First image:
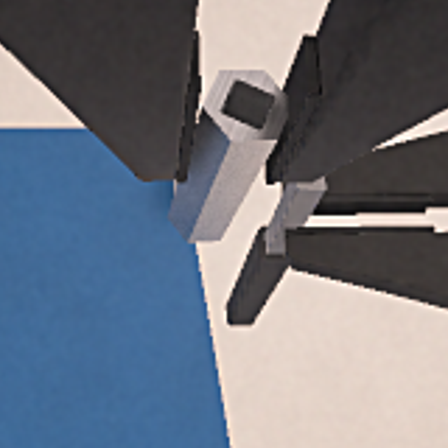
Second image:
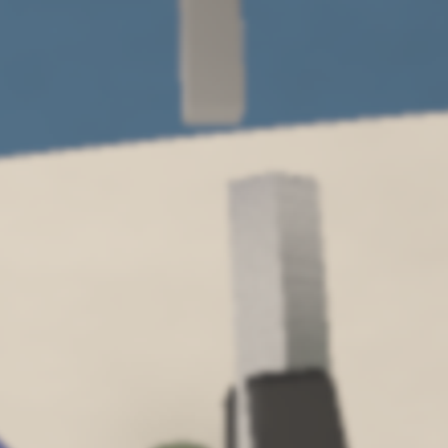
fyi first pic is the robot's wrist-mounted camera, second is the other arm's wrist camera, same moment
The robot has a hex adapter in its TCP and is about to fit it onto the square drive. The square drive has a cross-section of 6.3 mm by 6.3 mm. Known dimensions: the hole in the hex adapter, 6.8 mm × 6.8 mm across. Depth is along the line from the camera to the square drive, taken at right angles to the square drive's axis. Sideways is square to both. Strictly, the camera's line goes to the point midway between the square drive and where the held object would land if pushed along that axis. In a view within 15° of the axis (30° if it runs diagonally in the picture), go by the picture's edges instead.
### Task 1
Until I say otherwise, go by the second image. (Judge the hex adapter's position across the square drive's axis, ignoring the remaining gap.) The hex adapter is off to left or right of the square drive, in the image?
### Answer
Right
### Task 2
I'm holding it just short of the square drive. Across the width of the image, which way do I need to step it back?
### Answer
To the left.
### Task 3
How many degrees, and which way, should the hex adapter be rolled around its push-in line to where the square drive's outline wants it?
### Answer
24° counterclockwise.
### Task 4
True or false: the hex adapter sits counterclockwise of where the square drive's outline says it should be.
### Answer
False.
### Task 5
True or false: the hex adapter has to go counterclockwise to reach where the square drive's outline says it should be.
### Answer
True.
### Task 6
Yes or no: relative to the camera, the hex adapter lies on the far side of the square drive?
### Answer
Yes
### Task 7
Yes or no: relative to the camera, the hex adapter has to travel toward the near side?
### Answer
Yes
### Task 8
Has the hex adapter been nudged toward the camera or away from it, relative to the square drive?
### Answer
Away from it
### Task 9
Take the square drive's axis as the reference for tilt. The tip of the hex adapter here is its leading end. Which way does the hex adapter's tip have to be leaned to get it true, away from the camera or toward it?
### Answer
Toward
